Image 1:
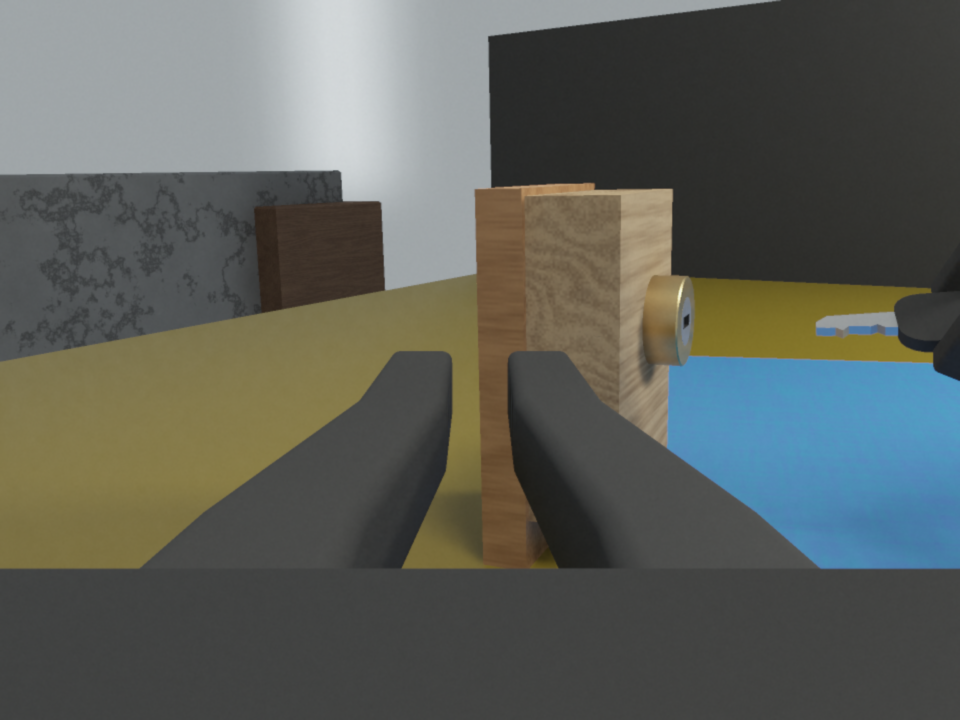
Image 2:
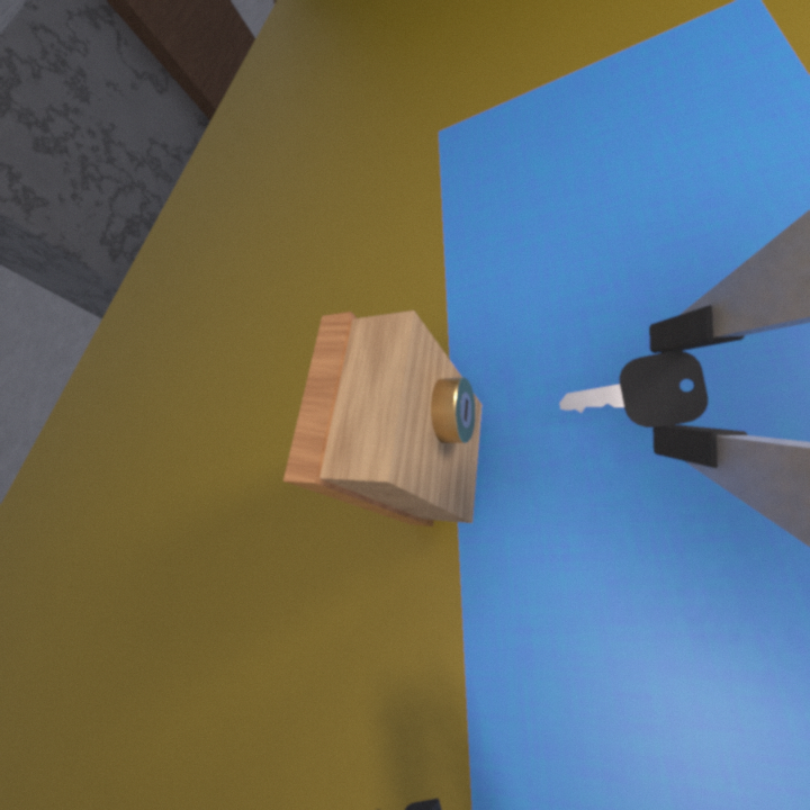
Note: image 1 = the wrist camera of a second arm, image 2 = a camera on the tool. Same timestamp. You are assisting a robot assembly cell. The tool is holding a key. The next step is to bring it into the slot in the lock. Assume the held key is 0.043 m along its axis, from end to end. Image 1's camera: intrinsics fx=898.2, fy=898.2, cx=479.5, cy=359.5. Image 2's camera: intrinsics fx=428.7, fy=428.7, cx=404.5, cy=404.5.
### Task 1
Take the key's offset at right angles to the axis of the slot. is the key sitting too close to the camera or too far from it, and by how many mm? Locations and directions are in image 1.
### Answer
too far from the camera, 0.8 mm
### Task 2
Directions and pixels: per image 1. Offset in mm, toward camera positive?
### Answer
-0.8 mm
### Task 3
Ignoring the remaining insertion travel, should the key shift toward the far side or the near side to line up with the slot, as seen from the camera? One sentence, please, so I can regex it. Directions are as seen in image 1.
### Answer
It should shift toward the near side.
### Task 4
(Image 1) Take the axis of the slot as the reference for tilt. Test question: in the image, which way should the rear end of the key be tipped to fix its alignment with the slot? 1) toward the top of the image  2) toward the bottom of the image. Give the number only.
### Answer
2
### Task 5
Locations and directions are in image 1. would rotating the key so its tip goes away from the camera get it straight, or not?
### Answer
yes
